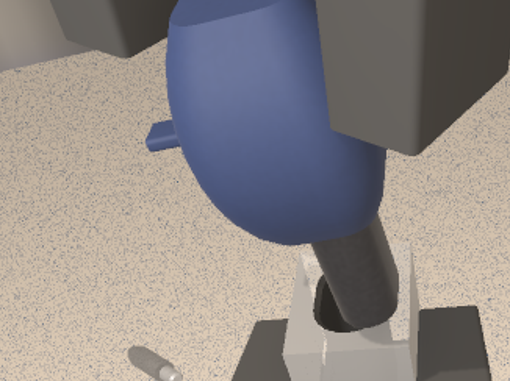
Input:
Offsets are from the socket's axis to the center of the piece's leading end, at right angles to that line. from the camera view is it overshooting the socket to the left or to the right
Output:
to the right

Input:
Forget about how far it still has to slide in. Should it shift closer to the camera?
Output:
No

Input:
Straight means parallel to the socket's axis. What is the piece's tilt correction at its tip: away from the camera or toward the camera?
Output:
The tip needs 2° away from the camera.

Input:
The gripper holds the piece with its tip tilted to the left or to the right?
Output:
The tip is tilted to the right.

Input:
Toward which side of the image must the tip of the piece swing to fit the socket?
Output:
Left

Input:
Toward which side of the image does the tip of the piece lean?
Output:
Right
